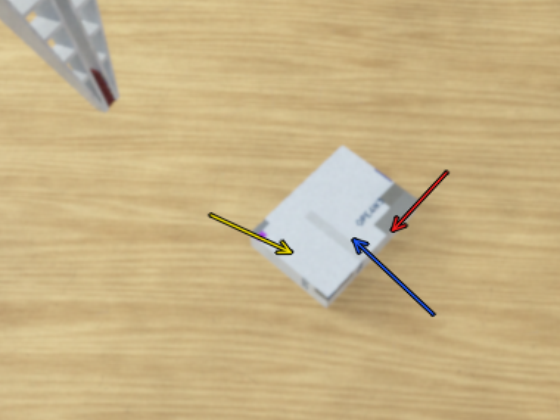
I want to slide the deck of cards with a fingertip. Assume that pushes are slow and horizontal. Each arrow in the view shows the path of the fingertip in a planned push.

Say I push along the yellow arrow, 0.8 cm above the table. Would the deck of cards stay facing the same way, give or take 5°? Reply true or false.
false
